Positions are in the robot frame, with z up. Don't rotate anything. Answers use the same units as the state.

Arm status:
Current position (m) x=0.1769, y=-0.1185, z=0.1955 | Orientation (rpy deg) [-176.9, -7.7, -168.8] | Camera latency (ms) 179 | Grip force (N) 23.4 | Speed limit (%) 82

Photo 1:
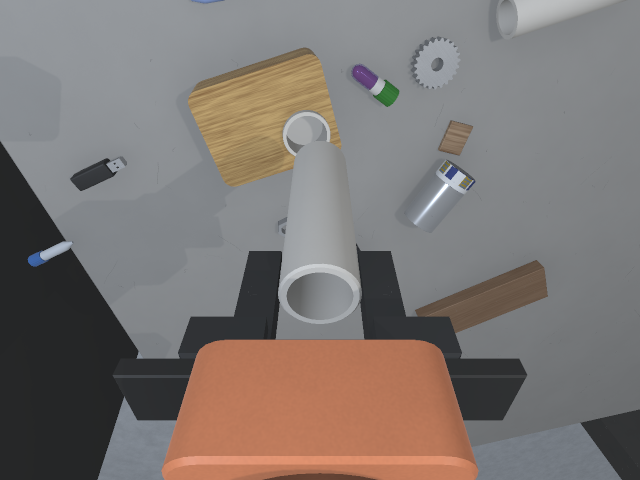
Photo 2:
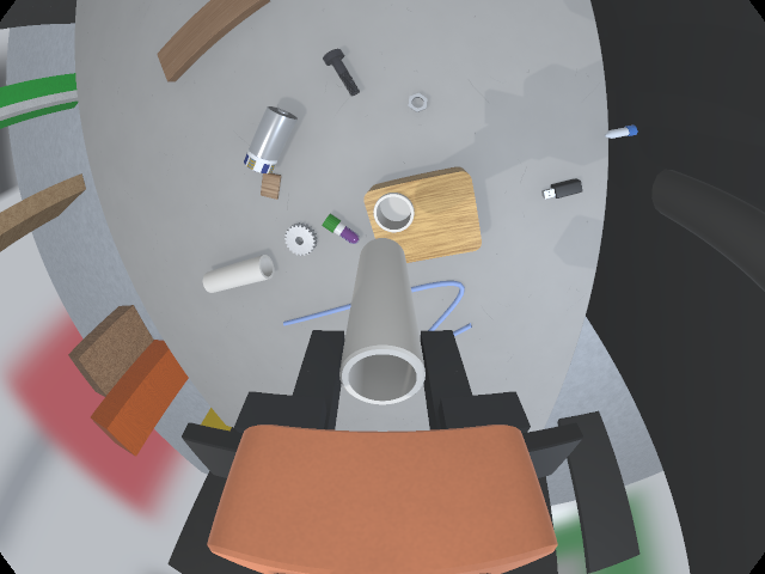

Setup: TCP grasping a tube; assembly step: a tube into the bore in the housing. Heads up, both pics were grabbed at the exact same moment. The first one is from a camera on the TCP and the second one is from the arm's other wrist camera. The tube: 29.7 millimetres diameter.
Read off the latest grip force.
23.4 N
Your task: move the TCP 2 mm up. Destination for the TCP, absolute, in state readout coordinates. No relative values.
x=0.1769, y=-0.1185, z=0.1975
